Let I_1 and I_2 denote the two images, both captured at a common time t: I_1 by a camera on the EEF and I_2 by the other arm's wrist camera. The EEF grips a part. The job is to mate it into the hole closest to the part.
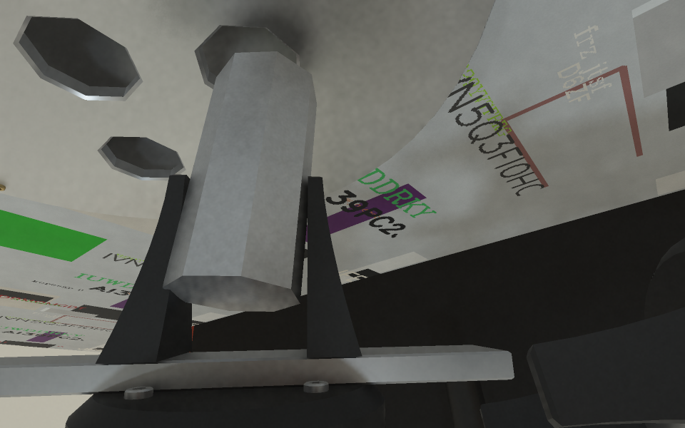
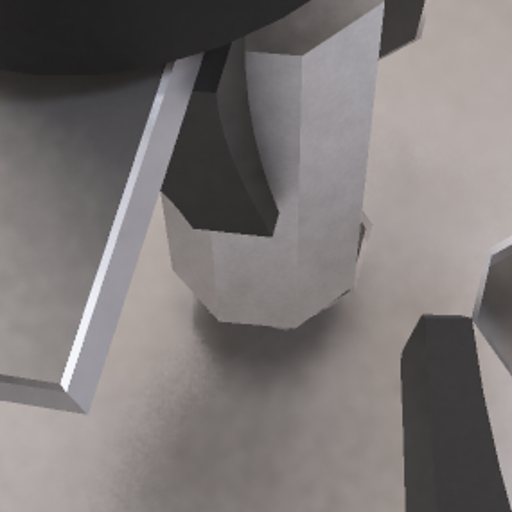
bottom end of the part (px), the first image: (268, 91)
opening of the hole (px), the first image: (250, 70)
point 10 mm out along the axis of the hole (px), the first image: (247, 93)
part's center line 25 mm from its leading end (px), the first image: (257, 157)
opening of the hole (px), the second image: (271, 238)
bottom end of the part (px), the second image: (266, 245)
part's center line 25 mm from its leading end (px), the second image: (265, 152)
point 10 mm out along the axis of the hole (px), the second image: (270, 208)
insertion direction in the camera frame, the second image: [0.01, 0.32, 0.95]
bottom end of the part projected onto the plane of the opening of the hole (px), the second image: (268, 272)
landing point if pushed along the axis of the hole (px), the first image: (269, 68)
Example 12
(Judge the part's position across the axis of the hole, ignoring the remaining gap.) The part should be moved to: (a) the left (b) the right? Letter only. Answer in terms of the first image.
a
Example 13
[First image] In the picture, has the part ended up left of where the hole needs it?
No
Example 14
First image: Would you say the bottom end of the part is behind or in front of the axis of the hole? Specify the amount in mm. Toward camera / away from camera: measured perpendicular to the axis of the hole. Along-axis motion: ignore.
in front, 2.0 mm
